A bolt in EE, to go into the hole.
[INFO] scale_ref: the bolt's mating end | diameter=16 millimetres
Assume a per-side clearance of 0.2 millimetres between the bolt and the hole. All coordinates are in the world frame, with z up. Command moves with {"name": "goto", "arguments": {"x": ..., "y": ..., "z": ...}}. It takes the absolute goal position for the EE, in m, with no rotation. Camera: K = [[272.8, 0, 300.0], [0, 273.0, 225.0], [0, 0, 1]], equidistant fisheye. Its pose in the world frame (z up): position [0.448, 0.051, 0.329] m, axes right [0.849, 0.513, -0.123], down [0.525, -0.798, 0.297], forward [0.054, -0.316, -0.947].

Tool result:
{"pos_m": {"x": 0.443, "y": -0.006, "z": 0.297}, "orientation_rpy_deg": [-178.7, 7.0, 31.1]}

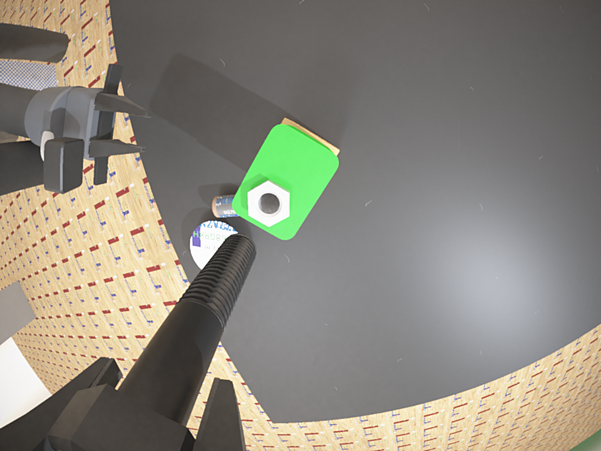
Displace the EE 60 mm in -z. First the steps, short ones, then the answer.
Now at {"x": 0.443, "y": -0.006, "z": 0.297}
Move by {"x": 0.000, "y": 0.000, "z": -0.060}
x: 0.443 + 0.000 = 0.443
y: -0.006 + 0.000 = -0.006
z: 0.297 - 0.060 = 0.237
Final answer: {"name": "goto", "arguments": {"x": 0.443, "y": -0.006, "z": 0.237}}
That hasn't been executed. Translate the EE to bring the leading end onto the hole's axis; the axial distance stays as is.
{"name": "goto", "arguments": {"x": 0.445, "y": -0.009, "z": 0.297}}
